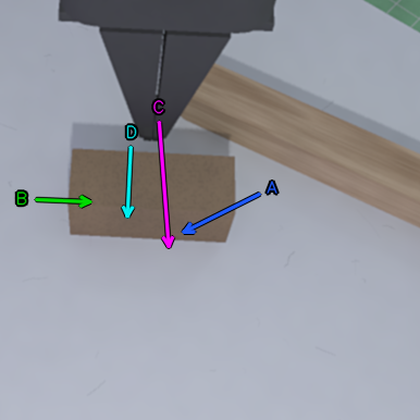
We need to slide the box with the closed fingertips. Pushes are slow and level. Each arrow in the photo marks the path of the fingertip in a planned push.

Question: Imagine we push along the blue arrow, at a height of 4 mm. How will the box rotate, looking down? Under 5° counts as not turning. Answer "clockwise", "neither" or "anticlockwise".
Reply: clockwise
